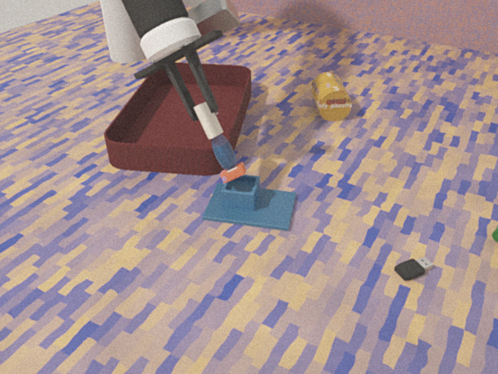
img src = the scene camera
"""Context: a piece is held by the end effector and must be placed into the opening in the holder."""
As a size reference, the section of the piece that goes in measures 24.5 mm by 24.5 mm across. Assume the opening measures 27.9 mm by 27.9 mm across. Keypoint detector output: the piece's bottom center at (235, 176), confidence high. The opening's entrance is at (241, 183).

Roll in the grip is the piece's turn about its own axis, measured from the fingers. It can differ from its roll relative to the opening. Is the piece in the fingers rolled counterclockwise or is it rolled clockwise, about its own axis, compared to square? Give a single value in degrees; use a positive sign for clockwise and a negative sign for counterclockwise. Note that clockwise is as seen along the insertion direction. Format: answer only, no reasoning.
-15.1
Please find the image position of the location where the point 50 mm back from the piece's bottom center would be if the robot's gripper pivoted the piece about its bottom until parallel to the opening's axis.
(234, 134)
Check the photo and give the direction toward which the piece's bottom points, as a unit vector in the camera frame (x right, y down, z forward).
[0.42, 0.89, 0.16]
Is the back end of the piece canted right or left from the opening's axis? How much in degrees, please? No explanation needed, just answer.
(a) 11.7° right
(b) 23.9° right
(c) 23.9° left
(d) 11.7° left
c
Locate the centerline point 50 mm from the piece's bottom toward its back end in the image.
(214, 132)
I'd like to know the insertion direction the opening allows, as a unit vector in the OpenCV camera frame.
[0.00, 0.81, 0.59]
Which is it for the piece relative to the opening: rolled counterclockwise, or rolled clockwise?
counterclockwise
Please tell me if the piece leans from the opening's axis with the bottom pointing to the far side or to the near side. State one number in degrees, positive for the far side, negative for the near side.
-26.3
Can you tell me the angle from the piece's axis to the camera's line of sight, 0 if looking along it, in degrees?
82.6°
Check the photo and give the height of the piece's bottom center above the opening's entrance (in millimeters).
10 mm
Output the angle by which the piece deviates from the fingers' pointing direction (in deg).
0.0°
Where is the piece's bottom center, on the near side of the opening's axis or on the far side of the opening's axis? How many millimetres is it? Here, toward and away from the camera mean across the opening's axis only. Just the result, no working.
near side, 2 mm
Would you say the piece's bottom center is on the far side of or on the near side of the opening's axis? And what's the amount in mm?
near side, 2 mm
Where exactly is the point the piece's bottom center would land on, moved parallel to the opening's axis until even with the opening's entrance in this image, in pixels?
(235, 184)
